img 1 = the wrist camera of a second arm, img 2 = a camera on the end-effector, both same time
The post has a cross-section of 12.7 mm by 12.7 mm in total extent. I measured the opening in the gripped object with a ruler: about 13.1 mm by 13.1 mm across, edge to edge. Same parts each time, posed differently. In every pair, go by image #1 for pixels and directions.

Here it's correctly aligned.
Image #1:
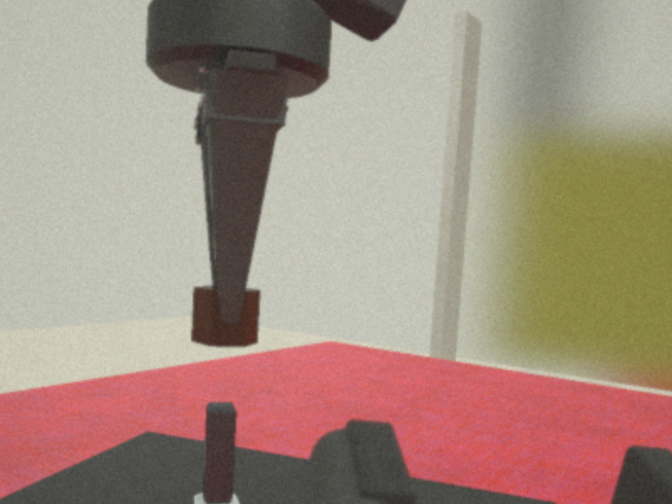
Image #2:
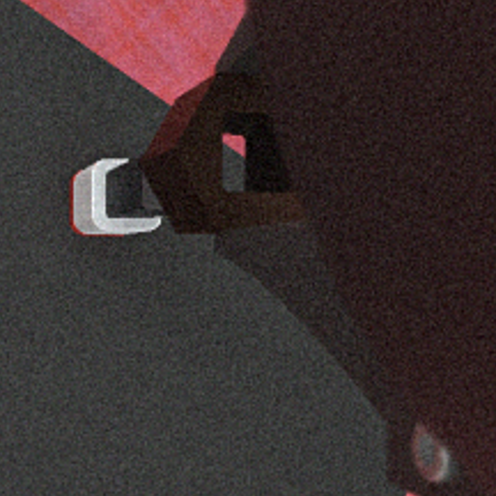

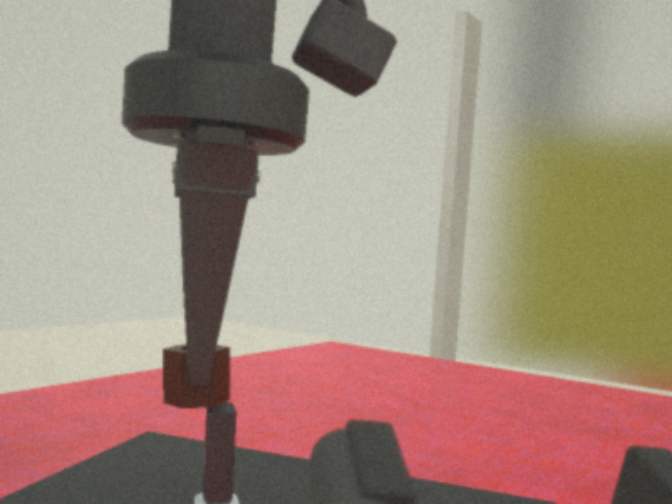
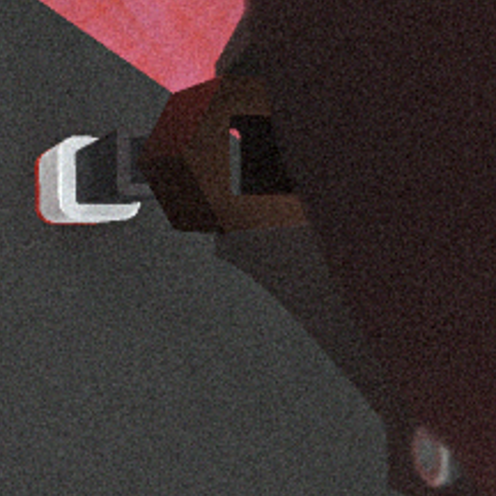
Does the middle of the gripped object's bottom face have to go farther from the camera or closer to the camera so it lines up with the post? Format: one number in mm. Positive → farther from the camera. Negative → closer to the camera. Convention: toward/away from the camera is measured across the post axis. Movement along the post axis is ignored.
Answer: +1
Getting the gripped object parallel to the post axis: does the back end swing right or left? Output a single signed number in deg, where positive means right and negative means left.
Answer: +3
